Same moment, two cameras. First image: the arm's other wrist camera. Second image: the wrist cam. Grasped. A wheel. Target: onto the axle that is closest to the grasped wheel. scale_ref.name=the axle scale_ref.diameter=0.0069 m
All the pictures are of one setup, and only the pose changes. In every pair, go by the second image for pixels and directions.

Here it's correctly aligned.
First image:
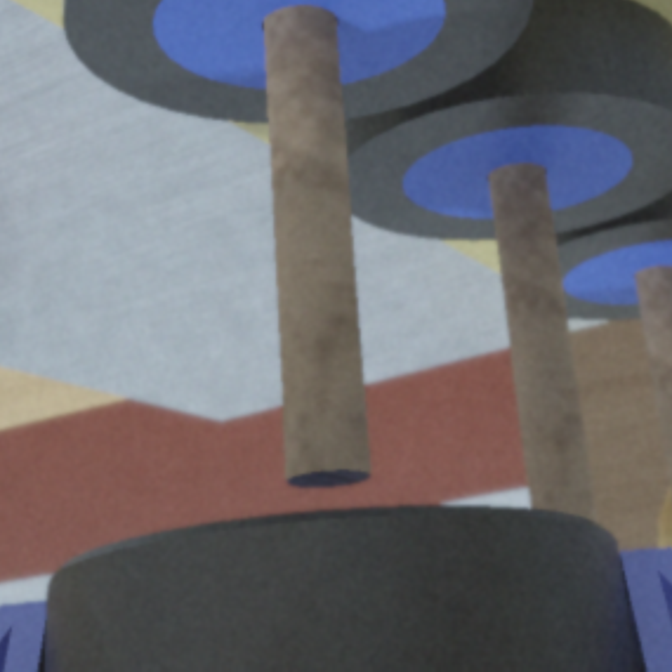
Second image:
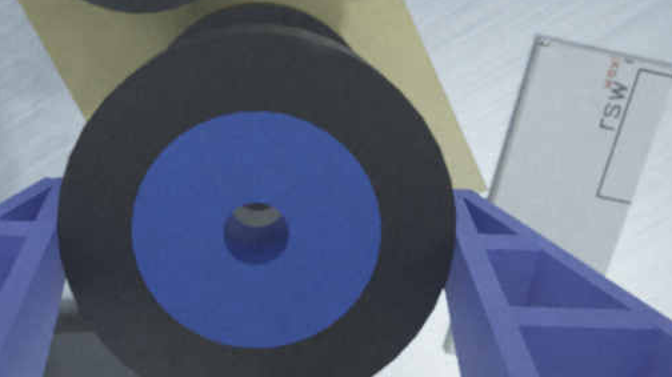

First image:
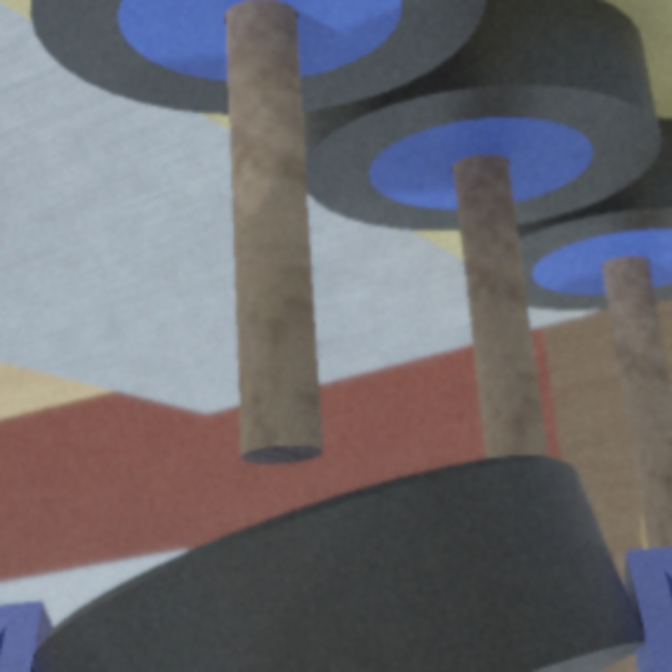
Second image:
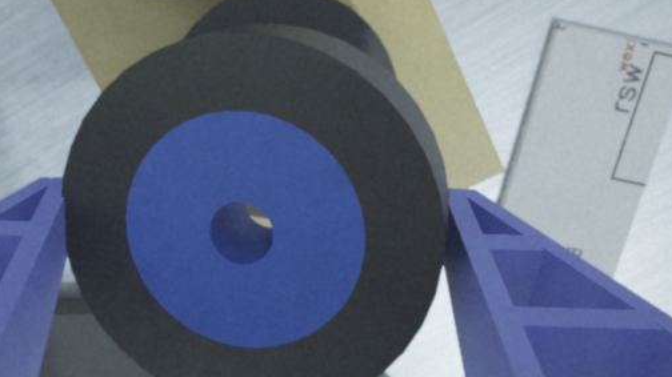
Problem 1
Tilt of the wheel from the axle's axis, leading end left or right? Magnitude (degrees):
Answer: 14° right
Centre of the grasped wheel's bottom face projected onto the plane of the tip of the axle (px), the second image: [270, 181]

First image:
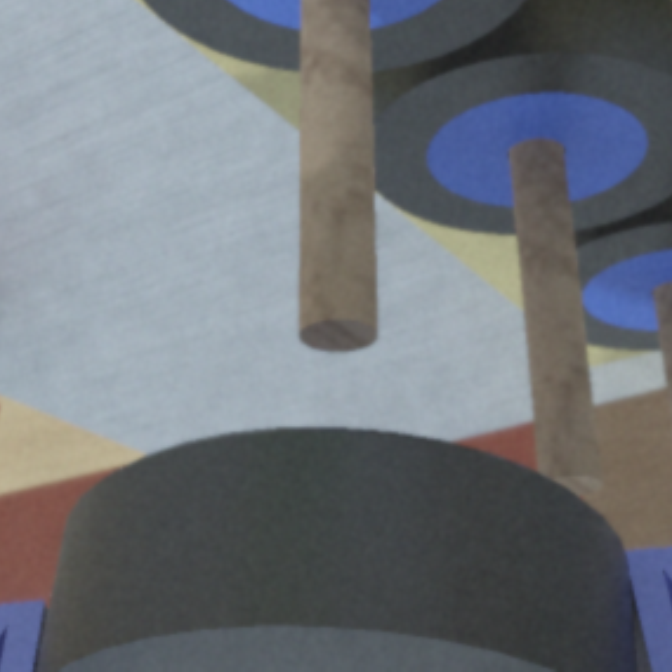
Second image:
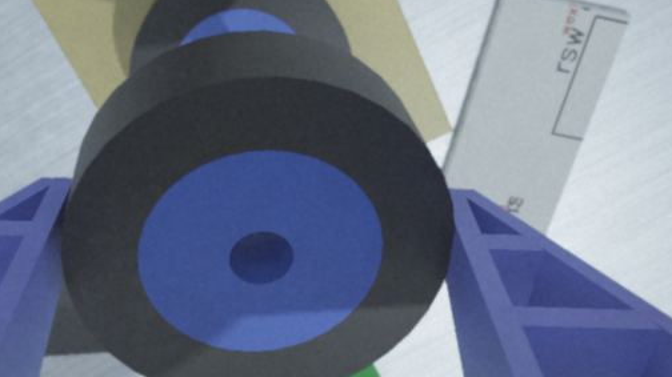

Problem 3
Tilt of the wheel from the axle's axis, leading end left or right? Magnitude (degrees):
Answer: 2° left
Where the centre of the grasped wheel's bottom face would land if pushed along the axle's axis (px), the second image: [247, 145]

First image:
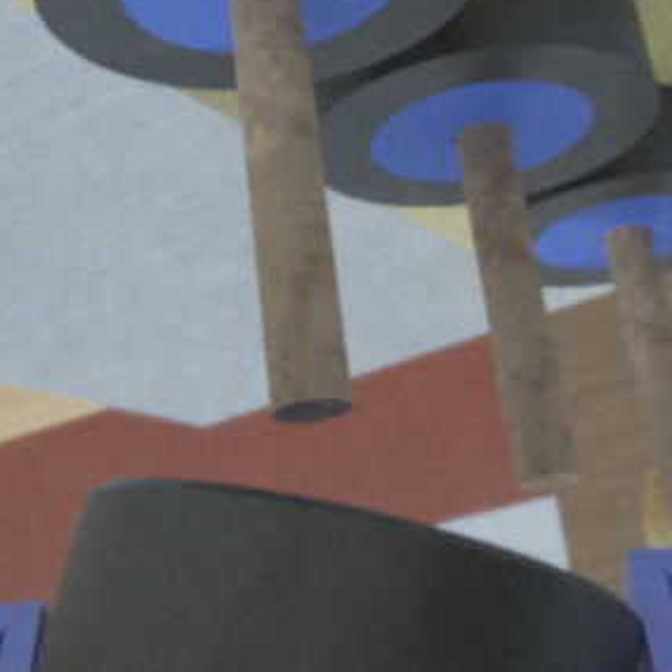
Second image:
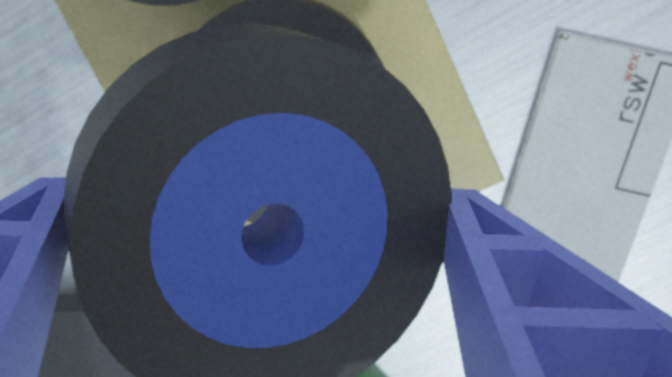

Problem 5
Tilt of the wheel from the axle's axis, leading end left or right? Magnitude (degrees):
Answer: 19° left
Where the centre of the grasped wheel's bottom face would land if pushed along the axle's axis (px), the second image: [248, 174]

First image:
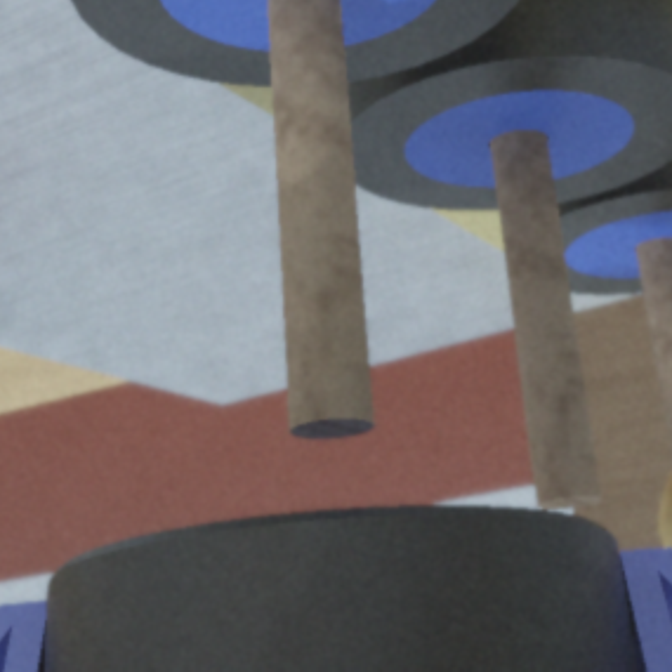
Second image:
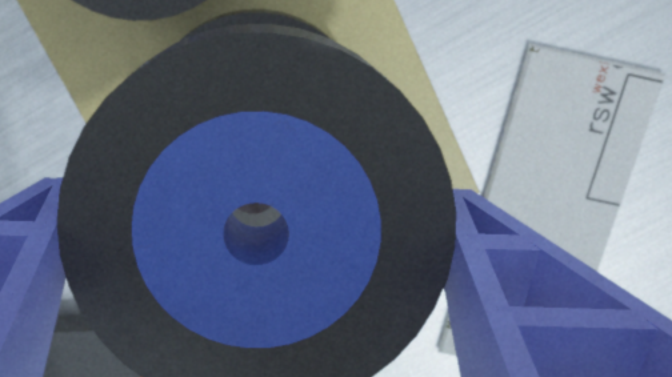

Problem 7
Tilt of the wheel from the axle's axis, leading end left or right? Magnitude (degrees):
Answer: 0°
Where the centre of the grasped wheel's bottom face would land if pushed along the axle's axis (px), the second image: [257, 179]
